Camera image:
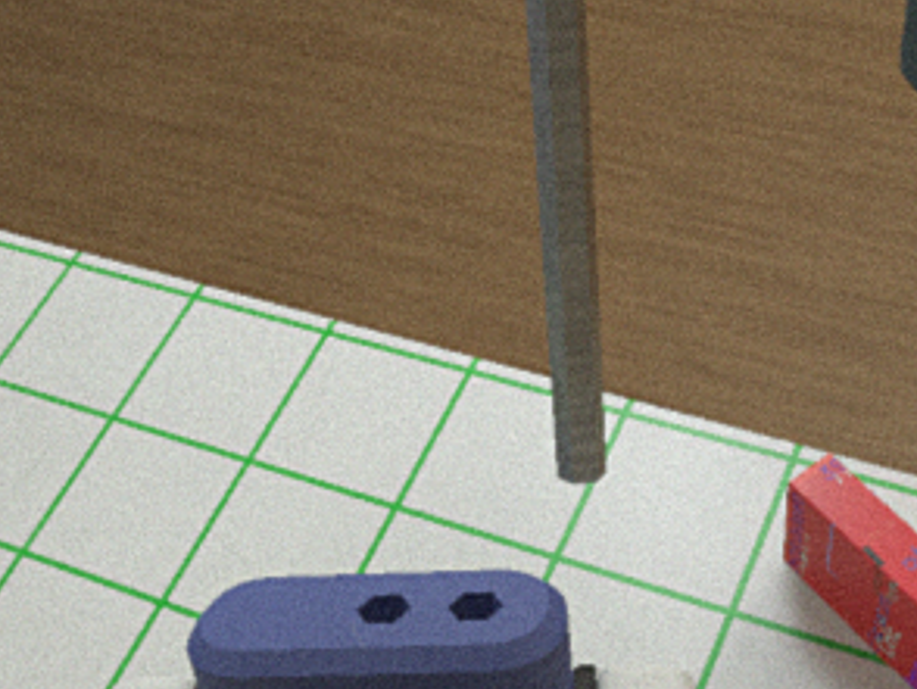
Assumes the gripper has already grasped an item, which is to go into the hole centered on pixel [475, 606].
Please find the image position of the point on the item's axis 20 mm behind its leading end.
(562,127)
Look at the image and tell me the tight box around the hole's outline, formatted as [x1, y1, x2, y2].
[448, 591, 502, 621]
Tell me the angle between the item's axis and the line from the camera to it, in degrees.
69 deg
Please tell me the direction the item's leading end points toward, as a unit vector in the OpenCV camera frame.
[0.06, 0.89, 0.46]
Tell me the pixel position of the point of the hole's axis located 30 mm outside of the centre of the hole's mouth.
(413,151)
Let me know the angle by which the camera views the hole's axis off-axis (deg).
55 deg
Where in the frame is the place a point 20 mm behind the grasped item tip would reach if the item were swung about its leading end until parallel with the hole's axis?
(558,138)
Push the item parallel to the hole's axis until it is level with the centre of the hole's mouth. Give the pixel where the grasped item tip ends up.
(592,619)
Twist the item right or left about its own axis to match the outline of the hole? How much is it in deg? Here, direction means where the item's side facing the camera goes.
Hard to tell from this view: somewhere between 25 deg left and 3 deg right. A closer look or another angle would help.
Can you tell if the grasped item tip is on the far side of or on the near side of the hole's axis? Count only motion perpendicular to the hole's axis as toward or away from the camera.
near side
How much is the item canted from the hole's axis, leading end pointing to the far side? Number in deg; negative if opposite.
-8
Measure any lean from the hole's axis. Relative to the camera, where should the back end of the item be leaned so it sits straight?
Toward the camera
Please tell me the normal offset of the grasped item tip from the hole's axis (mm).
8.2 mm
